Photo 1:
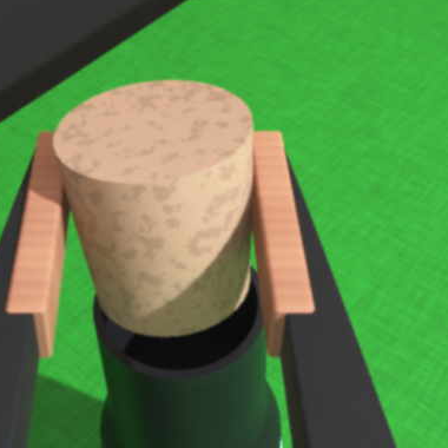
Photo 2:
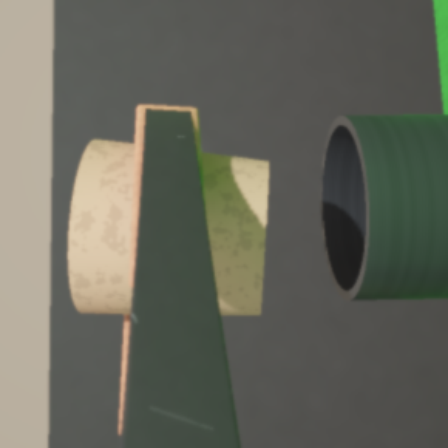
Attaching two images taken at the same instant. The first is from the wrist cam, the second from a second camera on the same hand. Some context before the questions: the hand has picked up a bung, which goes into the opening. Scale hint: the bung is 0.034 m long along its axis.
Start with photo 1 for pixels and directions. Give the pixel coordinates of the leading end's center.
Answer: (172, 280)

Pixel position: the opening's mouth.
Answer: (179, 301)

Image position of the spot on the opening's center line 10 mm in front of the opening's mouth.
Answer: (176, 270)

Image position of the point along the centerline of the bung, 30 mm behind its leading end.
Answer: (155, 147)

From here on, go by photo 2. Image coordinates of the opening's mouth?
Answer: (341, 207)

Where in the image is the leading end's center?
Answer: (264, 237)

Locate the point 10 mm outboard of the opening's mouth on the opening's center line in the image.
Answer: (292, 207)

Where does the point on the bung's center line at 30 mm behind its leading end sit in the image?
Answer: (112, 226)

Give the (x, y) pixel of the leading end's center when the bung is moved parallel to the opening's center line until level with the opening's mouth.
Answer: (350, 236)

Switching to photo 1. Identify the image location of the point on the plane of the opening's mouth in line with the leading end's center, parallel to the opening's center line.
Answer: (177, 333)

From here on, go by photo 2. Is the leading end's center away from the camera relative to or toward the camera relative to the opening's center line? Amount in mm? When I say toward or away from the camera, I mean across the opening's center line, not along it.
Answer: toward, 5.5 mm

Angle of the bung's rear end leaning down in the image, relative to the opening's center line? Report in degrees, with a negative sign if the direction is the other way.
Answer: -5

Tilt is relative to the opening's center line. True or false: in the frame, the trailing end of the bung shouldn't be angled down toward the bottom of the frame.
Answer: False

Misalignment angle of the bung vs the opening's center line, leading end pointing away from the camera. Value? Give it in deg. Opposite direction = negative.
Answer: -9
